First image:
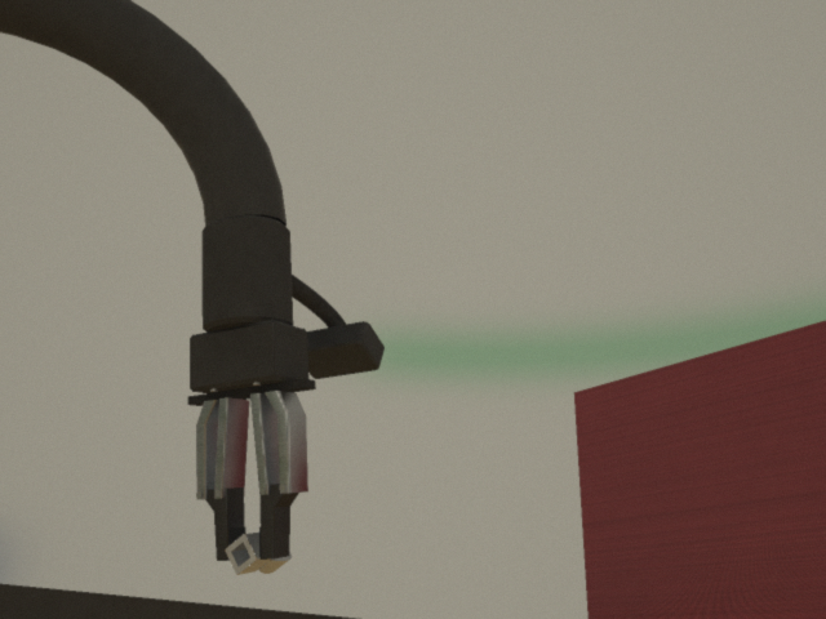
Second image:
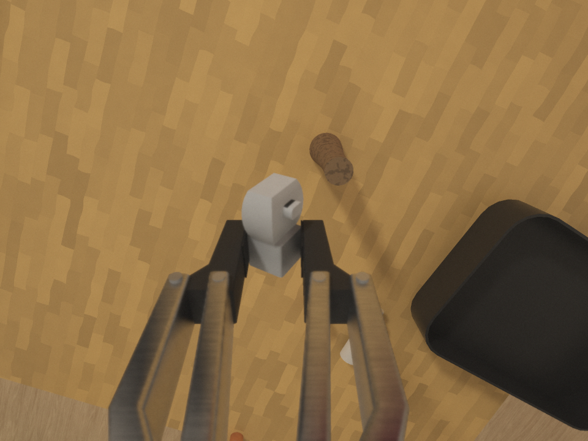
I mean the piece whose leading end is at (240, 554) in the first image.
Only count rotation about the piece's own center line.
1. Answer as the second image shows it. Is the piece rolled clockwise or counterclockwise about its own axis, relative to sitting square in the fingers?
clockwise
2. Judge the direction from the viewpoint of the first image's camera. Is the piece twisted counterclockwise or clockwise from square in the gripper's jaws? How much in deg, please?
30° counterclockwise
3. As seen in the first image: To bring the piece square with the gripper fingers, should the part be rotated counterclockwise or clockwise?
clockwise
